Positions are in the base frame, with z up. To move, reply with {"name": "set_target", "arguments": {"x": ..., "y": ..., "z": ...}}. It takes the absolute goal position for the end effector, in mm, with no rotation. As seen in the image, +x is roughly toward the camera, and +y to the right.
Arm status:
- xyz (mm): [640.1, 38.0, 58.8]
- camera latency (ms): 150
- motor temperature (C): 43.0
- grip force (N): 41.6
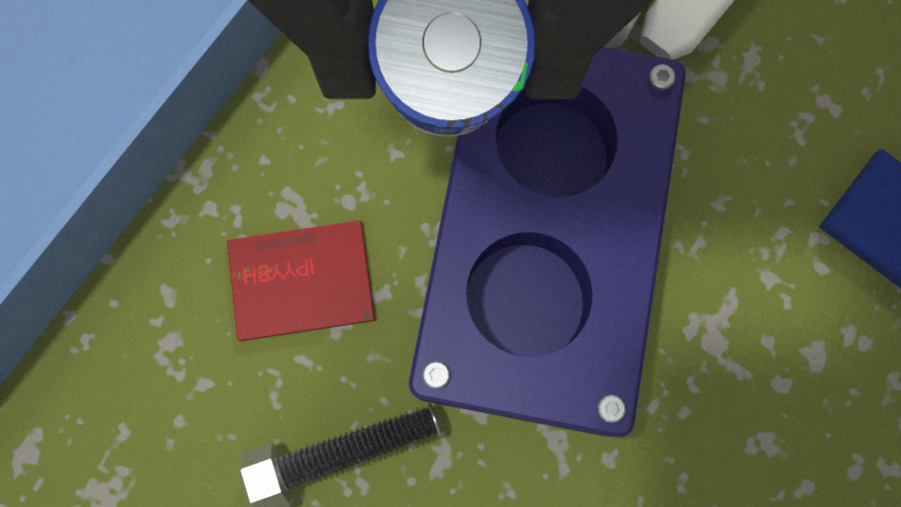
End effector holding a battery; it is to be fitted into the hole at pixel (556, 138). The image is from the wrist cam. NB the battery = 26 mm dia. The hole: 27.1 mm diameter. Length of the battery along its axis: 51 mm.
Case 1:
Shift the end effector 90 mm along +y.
{"name": "set_target", "arguments": {"x": 640.1, "y": 128.0, "z": 58.8}}

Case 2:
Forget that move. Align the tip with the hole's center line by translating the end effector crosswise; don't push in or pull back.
{"name": "set_target", "arguments": {"x": 649.5, "y": 62.7, "z": 58.8}}

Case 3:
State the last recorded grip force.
41.6 N
